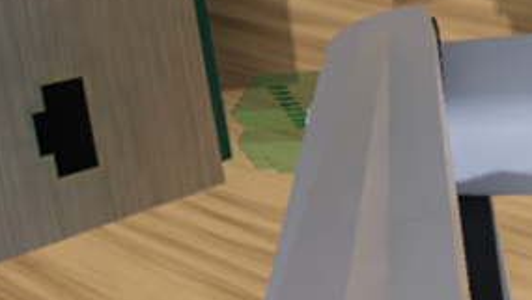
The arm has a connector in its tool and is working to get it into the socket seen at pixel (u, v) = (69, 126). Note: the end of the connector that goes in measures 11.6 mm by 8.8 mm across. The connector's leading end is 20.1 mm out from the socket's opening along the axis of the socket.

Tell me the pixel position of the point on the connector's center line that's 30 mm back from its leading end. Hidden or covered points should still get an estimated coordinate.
(452, 117)
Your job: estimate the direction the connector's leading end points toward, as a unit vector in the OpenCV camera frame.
[-0.78, 0.04, 0.63]
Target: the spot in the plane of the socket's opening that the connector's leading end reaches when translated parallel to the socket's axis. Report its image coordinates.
(161, 133)
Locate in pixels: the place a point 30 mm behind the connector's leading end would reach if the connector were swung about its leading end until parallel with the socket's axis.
(465, 110)
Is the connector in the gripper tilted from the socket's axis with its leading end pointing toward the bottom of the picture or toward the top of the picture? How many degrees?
up, 1°
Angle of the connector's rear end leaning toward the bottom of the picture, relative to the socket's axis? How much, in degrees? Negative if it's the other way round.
1
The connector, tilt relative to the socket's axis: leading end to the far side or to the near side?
far side
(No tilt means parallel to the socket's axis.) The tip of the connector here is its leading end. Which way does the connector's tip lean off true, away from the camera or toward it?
Away
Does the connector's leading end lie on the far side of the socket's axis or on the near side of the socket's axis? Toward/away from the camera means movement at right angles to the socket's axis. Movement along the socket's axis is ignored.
far side
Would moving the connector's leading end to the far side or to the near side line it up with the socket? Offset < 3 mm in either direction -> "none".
near side
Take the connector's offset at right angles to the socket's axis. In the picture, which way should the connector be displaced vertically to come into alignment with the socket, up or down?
Up
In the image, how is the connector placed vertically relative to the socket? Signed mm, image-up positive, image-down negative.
-1.9 mm
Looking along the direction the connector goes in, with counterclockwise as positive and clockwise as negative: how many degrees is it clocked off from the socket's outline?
34°
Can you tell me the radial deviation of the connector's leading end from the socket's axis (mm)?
16.7 mm
